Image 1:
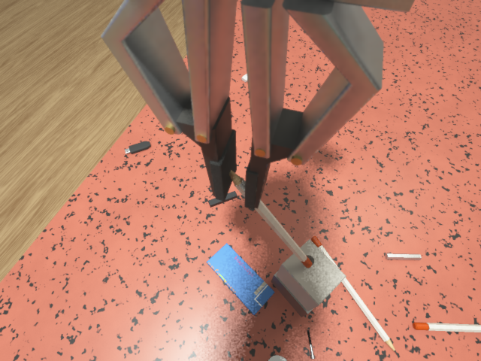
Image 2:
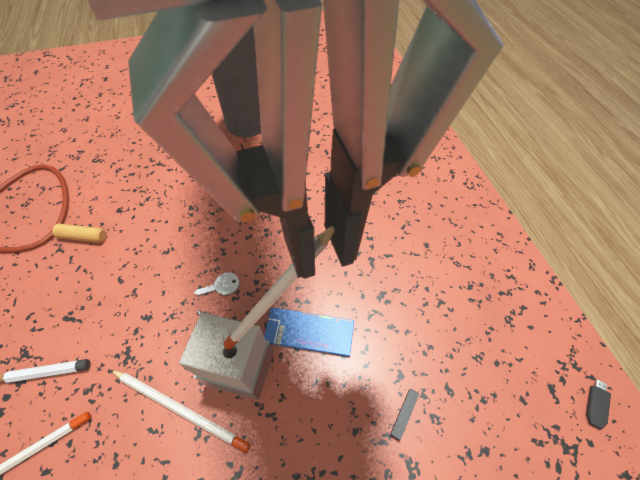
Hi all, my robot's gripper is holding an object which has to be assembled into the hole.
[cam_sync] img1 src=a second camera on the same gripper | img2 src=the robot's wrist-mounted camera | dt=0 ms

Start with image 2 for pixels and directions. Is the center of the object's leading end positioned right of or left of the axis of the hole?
left

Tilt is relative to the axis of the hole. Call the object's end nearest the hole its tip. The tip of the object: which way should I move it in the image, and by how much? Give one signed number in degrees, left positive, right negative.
-31.1°

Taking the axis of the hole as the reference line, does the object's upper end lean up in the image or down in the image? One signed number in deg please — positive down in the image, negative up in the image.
-8.7

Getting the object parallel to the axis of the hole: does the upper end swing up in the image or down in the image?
down

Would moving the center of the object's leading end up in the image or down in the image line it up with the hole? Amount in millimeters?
down, 4.0 mm

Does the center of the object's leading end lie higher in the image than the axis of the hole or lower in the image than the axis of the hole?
higher
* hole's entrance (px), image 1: (308, 260)
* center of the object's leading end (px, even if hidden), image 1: (308, 264)
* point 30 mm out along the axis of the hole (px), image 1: (317, 250)
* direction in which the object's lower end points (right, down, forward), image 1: [0.51, 0.61, 0.61]
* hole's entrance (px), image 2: (229, 351)
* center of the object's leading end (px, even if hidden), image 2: (227, 344)
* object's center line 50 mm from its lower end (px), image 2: (257, 311)
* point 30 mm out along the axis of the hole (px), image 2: (219, 338)
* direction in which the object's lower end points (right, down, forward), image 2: [-0.52, 0.58, 0.63]
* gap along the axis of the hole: 1.5 mm
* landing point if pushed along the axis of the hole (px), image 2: (228, 345)
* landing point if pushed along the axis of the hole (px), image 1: (308, 265)
